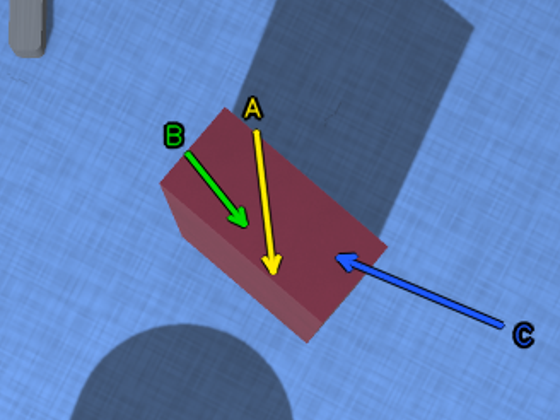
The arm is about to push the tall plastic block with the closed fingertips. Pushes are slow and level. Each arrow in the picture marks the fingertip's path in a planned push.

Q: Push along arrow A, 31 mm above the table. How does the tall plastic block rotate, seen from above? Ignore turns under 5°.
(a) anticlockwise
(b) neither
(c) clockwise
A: a
